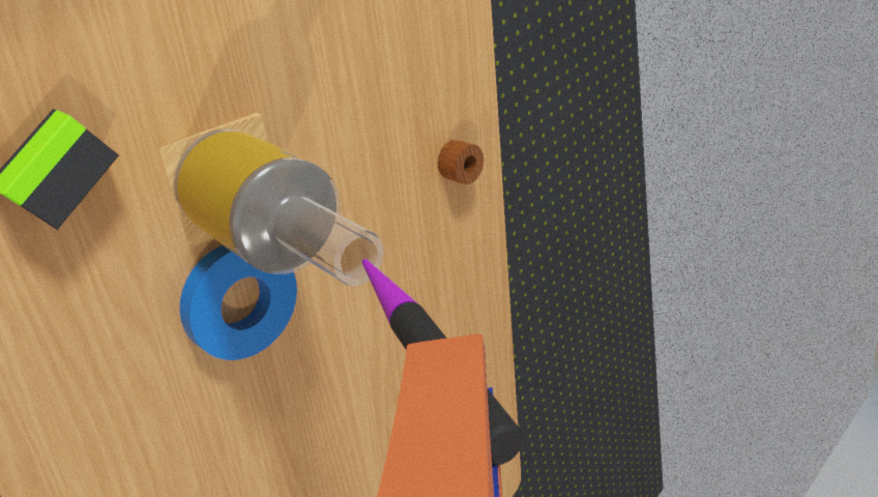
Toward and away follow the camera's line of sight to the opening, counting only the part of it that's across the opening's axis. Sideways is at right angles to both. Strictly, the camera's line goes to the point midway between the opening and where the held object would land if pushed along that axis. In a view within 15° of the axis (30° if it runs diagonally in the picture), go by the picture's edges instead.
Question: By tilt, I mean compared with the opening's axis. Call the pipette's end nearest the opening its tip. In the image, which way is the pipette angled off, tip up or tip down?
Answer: Tip up
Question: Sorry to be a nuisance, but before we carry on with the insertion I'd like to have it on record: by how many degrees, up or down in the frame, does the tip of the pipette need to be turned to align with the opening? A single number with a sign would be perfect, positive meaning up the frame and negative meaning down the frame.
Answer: -11°
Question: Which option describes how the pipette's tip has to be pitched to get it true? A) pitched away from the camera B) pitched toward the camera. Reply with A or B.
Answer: B
